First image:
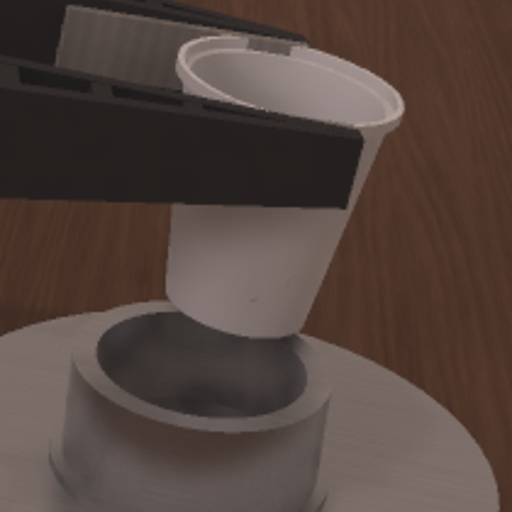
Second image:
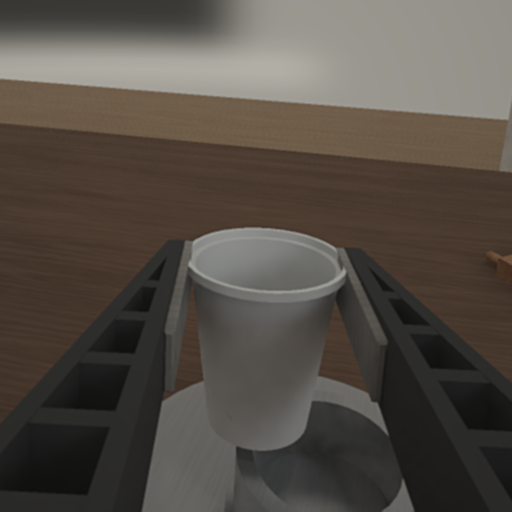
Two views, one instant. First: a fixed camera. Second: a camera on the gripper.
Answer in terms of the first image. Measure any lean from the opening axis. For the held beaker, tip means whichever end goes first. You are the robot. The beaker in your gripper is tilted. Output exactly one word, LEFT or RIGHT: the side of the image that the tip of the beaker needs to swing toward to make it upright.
RIGHT
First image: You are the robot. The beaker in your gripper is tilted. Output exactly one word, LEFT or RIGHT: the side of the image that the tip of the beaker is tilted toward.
LEFT
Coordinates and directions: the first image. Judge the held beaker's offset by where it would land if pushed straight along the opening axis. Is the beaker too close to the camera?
No.
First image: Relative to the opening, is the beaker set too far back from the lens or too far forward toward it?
Too far back from the lens, 17.4 mm.
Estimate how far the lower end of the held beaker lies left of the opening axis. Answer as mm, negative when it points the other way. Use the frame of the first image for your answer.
-4.1
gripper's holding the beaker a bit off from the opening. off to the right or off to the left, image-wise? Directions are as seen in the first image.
to the right
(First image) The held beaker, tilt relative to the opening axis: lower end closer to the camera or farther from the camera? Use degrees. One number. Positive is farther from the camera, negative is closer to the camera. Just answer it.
-1
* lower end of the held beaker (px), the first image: (235, 302)
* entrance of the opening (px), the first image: (201, 362)
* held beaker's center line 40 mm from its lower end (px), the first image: (289, 85)
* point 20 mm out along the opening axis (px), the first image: (216, 250)
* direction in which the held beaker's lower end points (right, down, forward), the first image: [-0.18, 0.94, 0.30]
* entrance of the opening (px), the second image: (326, 453)
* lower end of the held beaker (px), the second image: (256, 415)
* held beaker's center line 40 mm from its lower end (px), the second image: (265, 260)
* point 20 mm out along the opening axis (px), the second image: (334, 381)
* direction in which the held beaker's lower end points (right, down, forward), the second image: [-0.04, 0.98, 0.19]
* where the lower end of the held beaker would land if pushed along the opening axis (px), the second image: (256, 424)
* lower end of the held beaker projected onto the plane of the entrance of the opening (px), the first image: (232, 317)
